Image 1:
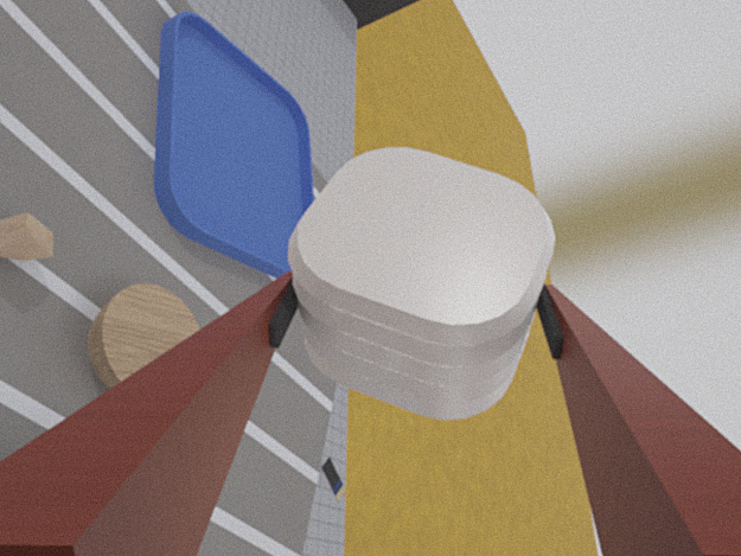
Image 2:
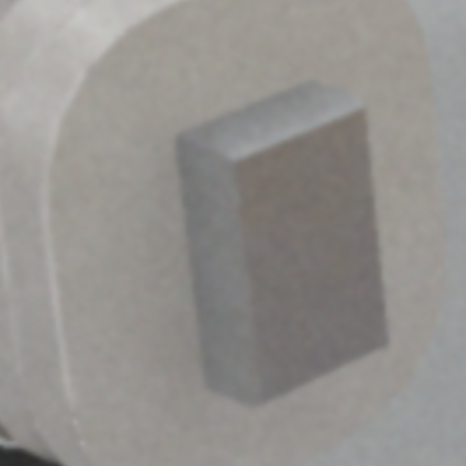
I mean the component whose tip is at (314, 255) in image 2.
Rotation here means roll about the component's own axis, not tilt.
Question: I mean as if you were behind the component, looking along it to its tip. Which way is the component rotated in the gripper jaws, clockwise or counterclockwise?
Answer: Clockwise
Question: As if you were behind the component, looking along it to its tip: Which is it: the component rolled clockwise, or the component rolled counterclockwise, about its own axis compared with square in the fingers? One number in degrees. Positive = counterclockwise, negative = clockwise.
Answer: -20
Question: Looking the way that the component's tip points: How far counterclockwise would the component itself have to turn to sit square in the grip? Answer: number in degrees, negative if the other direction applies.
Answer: 20
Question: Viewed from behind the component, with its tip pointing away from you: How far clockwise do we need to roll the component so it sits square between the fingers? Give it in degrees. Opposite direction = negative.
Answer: -20
